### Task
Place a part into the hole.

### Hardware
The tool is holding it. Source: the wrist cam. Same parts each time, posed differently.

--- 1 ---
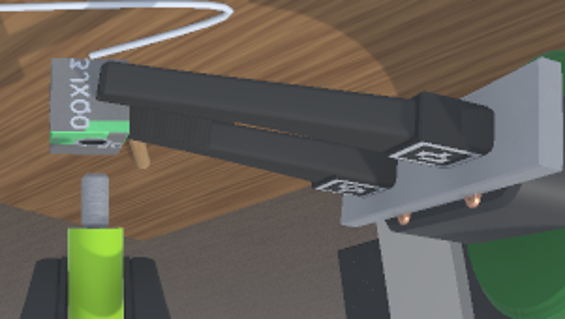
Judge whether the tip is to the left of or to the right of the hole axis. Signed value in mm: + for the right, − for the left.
0
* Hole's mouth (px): (92, 142)
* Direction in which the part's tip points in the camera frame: [0.00, -1.00, 0.05]

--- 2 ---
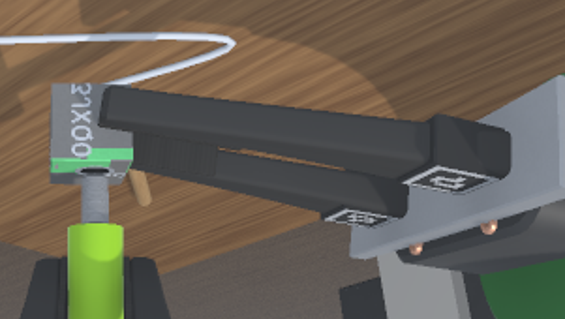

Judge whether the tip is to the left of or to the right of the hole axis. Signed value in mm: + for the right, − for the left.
0
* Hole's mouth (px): (94, 170)
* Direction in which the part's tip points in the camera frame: [-0.01, -0.98, 0.21]

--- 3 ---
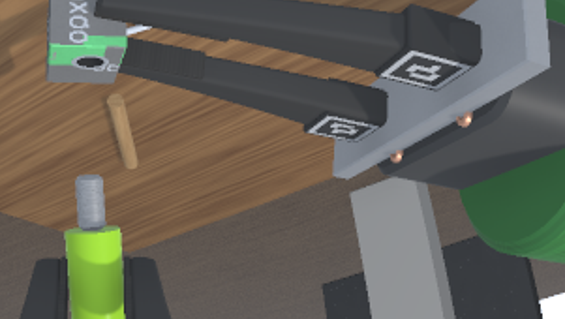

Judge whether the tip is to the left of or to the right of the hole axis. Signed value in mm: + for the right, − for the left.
0
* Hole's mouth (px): (90, 62)
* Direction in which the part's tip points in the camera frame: [-0.07, -0.99, -0.07]

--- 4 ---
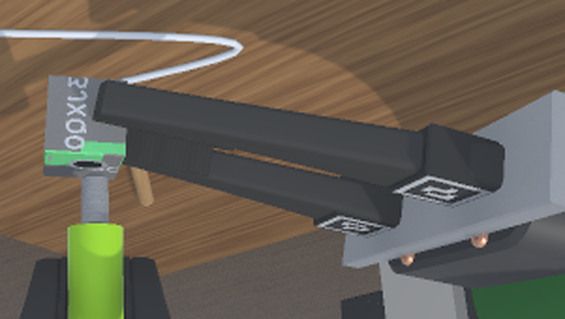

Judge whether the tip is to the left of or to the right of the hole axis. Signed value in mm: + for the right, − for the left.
+2
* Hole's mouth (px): (87, 164)
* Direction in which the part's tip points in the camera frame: [-0.01, -0.98, 0.21]

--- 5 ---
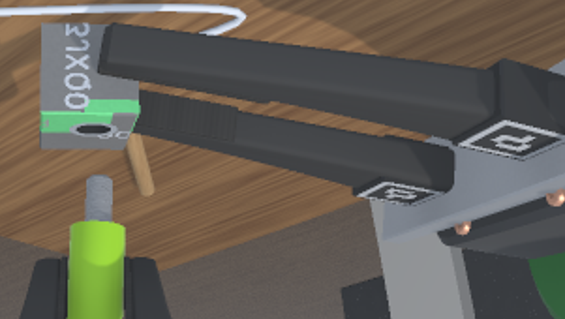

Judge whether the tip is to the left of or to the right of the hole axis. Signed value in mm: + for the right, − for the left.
+1
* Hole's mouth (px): (93, 129)
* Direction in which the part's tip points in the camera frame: [0.04, -0.95, 0.30]

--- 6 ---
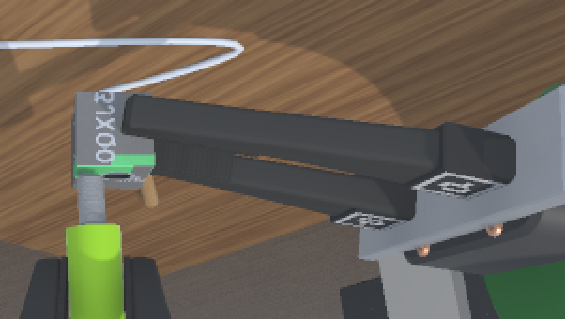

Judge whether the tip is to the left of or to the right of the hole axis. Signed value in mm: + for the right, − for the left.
-6
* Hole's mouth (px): (116, 176)
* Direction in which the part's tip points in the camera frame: [-0.06, -0.98, 0.18]

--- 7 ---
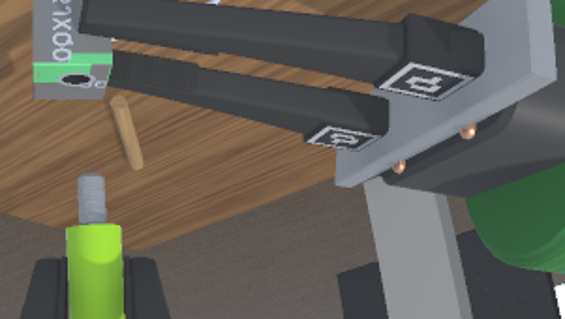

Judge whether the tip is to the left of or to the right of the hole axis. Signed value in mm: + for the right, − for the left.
+3
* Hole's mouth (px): (76, 79)
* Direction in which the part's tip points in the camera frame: [-0.05, -0.98, 0.17]

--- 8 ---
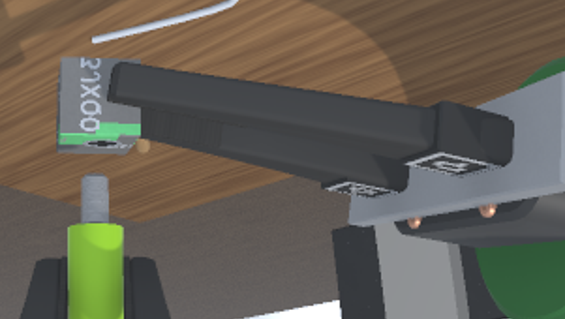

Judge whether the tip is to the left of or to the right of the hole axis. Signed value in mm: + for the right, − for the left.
-1
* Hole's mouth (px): (102, 143)
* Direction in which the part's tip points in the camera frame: [-0.01, -0.98, 0.21]
